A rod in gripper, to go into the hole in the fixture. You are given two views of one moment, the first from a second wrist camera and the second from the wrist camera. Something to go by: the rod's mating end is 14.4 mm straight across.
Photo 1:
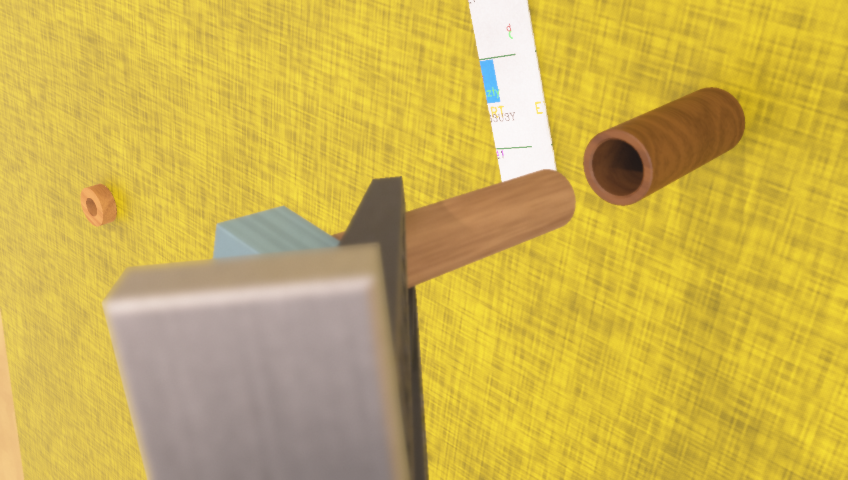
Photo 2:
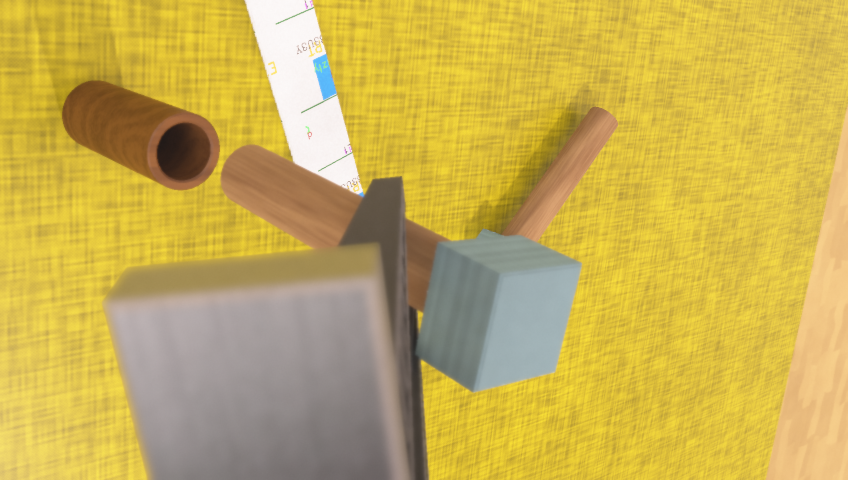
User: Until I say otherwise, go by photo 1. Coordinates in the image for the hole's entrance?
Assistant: (616,168)
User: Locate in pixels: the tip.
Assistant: (549,198)
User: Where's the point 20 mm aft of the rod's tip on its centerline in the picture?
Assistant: (498,217)
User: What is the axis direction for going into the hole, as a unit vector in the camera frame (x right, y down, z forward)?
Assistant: [0.65, -0.31, 0.69]
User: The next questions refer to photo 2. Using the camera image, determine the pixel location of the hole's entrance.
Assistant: (185,152)
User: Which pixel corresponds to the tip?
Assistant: (247,174)
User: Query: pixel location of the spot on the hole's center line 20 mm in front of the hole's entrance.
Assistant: (224,168)
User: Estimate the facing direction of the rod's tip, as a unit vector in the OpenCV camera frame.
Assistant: [-0.66, -0.34, 0.67]
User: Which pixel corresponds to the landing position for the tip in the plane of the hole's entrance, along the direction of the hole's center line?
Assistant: (189,150)
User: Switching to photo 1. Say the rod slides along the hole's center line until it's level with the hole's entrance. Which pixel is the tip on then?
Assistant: (611,168)
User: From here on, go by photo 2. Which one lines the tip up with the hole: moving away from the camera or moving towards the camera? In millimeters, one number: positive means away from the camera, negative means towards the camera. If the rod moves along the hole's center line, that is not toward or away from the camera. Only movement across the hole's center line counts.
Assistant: -0.9
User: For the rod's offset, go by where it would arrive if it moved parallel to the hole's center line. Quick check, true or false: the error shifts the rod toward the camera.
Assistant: False
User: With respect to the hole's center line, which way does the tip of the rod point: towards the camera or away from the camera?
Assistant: towards
